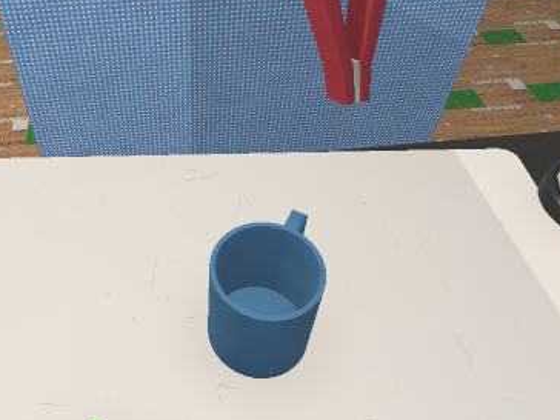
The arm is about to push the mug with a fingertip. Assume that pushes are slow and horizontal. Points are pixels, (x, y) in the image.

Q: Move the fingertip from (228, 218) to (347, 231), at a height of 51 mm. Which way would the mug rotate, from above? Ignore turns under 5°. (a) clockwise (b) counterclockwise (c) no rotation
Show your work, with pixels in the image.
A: In the image, it goes mostly right.
The center of mass is at (264, 298). Projected to the push's height, it's at (266, 285).
The push's line passes above the center of mass.
Pushing right, above the center of mass, turns it clockwise.
Answer: a
